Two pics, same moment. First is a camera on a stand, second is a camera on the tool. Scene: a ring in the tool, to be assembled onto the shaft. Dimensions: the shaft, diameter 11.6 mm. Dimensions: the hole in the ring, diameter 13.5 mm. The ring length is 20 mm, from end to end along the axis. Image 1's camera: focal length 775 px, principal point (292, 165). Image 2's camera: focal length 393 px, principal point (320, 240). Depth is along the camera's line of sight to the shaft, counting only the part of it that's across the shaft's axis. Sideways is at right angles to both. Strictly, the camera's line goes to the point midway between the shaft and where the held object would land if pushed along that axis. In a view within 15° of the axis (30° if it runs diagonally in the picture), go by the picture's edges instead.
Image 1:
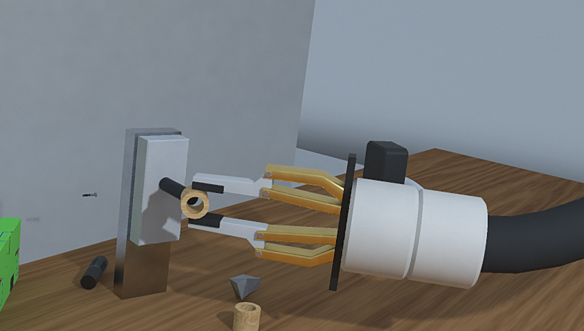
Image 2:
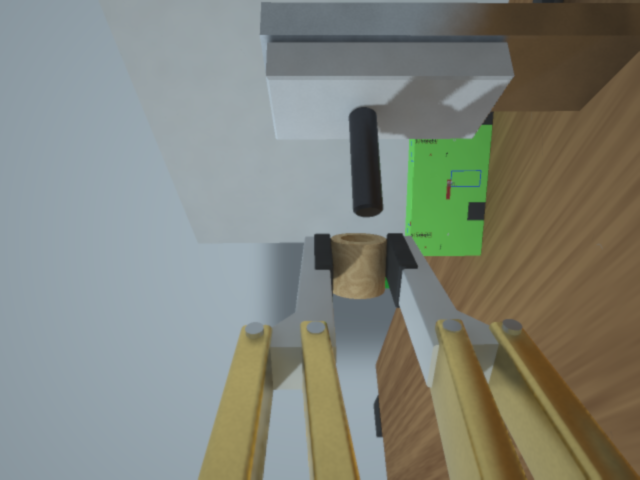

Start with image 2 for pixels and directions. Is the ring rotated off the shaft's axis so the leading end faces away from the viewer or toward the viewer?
Toward
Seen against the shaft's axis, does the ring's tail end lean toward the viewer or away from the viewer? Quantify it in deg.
Away, 31 degrees
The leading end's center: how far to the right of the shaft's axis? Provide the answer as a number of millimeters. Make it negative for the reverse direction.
-4.2
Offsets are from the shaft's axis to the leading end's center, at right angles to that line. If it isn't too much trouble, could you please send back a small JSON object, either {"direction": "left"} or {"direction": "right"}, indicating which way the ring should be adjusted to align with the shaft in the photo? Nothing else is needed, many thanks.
{"direction": "right"}
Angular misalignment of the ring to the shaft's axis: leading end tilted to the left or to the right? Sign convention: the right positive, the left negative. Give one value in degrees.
+5
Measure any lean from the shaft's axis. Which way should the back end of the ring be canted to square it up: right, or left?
It should be canted right.
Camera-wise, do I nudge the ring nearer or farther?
nearer
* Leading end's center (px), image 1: (194, 197)
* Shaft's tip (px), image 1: (192, 198)
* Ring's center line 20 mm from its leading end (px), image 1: (195, 205)
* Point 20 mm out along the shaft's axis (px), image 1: (206, 206)
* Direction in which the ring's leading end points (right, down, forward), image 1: [-0.15, -0.24, 0.96]
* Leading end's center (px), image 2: (358, 238)
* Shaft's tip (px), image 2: (368, 212)
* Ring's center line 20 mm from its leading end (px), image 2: (357, 288)
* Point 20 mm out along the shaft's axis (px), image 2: (371, 263)
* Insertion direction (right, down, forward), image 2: [-0.01, -0.95, 0.33]
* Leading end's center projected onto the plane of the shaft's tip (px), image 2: (357, 217)
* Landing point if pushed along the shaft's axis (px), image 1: (188, 194)
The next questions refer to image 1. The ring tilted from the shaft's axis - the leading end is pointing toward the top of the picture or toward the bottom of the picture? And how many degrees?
Up, 14 degrees
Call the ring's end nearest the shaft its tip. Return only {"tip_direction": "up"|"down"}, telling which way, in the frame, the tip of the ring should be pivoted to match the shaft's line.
{"tip_direction": "down"}
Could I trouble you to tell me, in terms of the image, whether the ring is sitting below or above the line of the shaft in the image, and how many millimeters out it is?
Above, 1.1 mm
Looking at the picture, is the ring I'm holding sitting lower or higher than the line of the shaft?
higher
